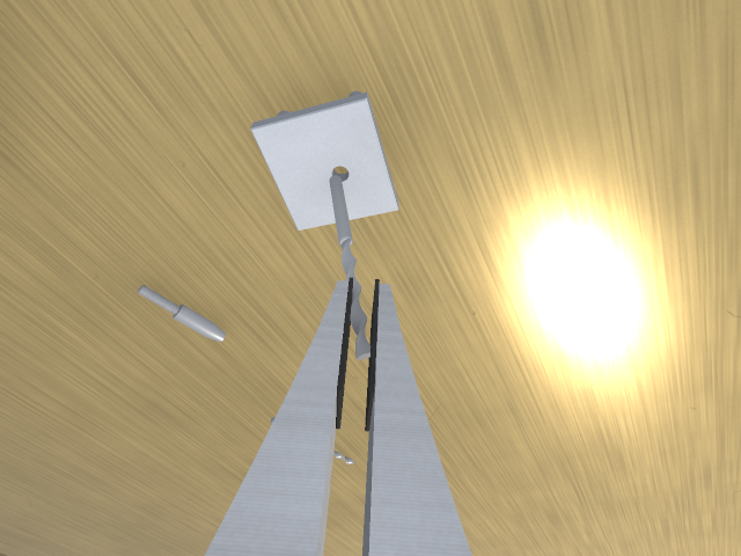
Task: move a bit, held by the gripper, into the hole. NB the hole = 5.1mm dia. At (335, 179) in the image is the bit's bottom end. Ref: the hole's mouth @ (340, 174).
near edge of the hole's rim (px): (341, 166)
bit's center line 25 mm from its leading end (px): (344, 233)
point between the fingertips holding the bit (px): (362, 299)
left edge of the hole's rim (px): (331, 172)
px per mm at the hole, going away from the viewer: 2.9
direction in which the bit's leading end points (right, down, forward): [-0.14, -0.69, 0.71]
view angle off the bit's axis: 33 degrees
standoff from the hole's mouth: 3.5 mm
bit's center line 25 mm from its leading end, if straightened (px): (325, 231)
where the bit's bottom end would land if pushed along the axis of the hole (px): (336, 173)
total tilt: 11 degrees
